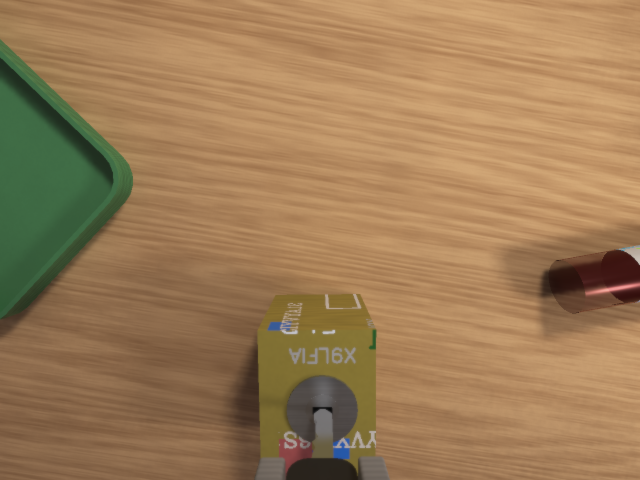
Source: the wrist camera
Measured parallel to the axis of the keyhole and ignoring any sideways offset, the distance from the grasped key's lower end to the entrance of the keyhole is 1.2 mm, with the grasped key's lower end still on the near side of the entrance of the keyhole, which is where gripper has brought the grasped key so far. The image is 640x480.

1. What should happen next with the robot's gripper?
It's lined up and straight, so push it straight in.

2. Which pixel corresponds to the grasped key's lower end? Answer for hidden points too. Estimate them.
(322, 412)

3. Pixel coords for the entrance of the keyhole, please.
(322, 410)

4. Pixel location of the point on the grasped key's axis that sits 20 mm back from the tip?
(322, 445)

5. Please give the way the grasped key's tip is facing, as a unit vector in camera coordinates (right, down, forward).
[0.01, -0.10, 0.99]

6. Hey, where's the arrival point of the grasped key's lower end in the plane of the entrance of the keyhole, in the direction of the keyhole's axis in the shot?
(322, 410)

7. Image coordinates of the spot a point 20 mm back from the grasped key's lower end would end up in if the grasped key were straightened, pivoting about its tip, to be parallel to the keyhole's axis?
(322, 445)

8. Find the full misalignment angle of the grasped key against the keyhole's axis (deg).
1 deg
